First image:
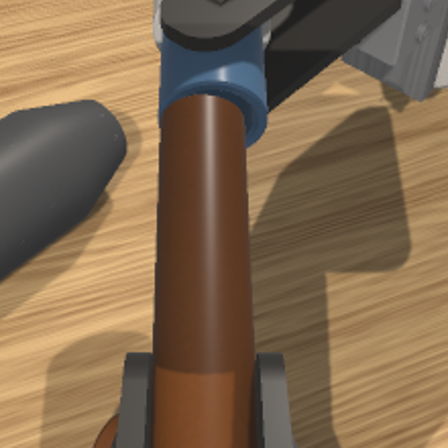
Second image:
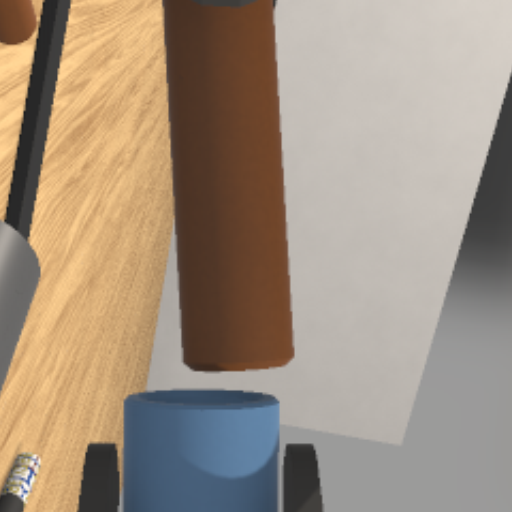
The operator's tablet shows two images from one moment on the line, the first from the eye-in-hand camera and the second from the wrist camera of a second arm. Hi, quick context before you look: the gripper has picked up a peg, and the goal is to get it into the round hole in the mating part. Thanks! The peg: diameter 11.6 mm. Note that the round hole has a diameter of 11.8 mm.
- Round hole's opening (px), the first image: (212, 122)
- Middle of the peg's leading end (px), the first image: (202, 118)
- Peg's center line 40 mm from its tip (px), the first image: (204, 400)
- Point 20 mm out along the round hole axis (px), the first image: (214, 236)
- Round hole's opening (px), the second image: (201, 396)
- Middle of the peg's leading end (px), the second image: (238, 367)
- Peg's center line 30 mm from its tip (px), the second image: (222, 79)
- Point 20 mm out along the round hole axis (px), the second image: (202, 200)
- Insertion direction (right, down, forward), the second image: [-0.01, 1.00, -0.03]
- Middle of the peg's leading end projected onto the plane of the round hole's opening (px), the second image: (238, 395)
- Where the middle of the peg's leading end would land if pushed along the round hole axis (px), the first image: (202, 103)
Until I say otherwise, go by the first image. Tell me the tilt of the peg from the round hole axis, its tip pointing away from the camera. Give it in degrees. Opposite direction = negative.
-4
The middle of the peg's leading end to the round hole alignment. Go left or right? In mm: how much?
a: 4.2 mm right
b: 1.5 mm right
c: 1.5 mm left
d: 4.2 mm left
b
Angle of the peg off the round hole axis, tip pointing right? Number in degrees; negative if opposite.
0
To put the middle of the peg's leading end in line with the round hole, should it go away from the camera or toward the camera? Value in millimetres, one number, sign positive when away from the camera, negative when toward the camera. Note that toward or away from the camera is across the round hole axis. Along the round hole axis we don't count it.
3.9
